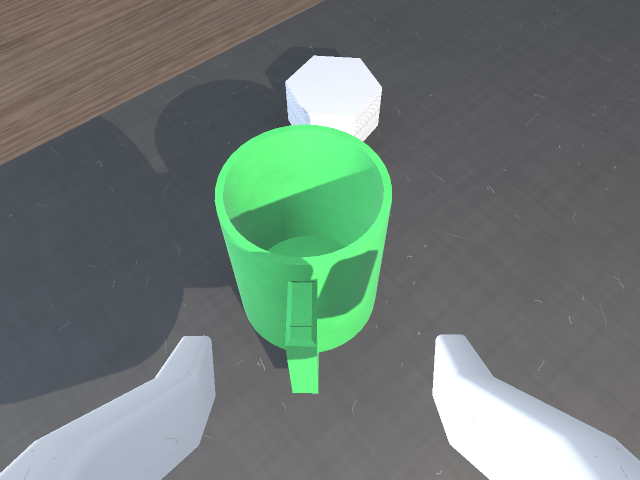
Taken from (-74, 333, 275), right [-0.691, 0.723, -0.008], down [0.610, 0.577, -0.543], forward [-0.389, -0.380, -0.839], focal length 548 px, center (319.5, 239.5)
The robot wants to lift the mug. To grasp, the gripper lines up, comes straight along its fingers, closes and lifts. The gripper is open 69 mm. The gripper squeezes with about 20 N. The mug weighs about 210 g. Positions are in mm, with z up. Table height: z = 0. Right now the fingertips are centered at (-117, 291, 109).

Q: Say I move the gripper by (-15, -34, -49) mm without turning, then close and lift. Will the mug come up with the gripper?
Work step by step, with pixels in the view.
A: Open fingertips: (207, 330) and (371, 329)
Their height above the table: 61 mm
Way in: clear.
The fingers overlap it by 22 mm from their tips.
Width at the pads: 12 mm
Once gripped, the pads press on it head-on.
Weight: about 210 g
Center of mass: (306, 263)
The pads can hold that.
Answer: Yes.
